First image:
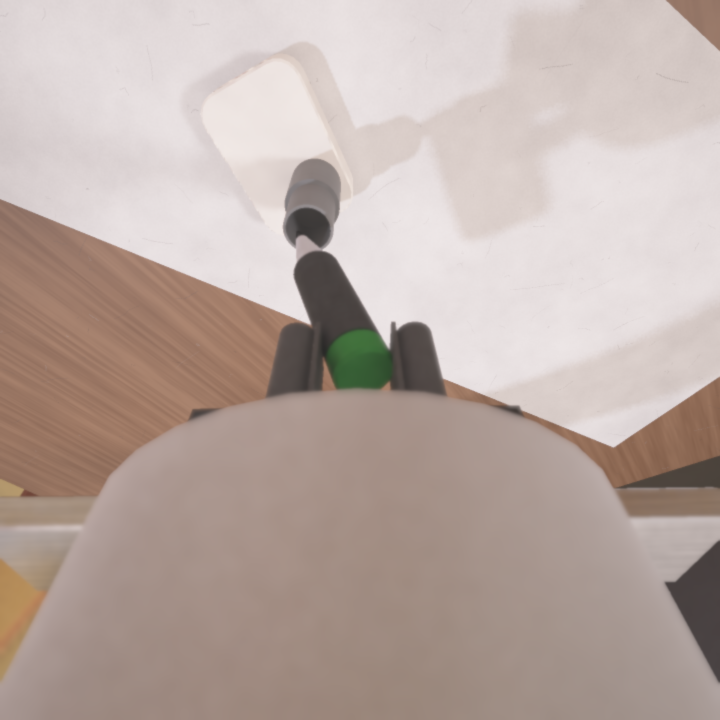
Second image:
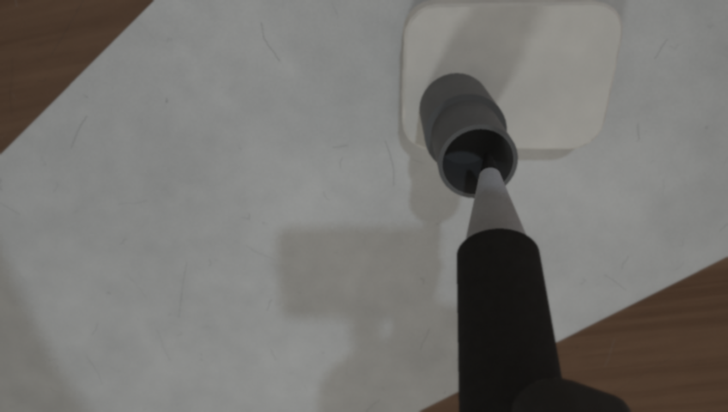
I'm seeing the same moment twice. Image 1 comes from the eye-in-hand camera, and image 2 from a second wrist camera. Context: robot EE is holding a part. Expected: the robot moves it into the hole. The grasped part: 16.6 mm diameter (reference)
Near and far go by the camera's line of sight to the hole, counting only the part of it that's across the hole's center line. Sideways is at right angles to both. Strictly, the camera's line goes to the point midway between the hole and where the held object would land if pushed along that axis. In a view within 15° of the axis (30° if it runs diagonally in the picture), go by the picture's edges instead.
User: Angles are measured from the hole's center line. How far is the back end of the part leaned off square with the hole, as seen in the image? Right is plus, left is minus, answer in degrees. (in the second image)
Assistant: -12°
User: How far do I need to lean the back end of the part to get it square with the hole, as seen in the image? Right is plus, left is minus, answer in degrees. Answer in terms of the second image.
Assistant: 12°
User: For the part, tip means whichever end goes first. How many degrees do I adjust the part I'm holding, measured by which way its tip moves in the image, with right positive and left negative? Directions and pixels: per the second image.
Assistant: -12°
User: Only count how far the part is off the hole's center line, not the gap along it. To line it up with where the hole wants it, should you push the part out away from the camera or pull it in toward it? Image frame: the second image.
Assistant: Push out
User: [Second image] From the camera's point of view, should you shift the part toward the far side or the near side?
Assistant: The far side
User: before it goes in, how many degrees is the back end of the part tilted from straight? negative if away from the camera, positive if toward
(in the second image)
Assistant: -12°
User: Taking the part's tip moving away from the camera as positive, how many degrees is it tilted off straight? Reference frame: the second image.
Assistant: -12°
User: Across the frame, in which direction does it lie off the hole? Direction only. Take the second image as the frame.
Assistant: right
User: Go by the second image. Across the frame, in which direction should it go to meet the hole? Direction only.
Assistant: left
